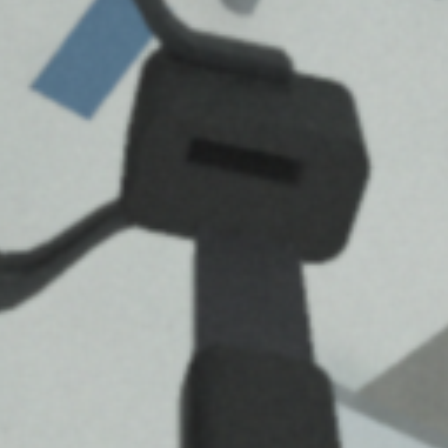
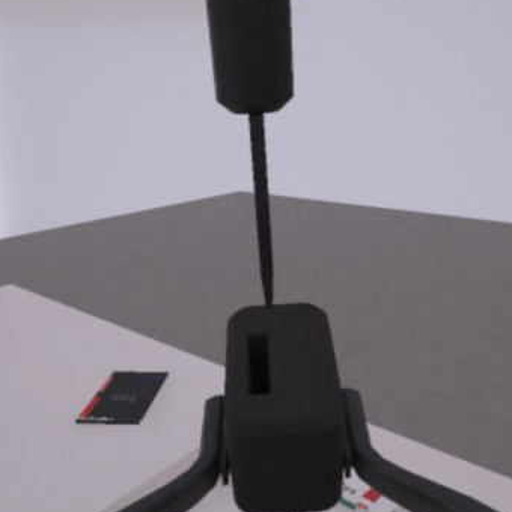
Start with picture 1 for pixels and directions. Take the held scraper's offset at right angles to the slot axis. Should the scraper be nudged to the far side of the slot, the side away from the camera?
No
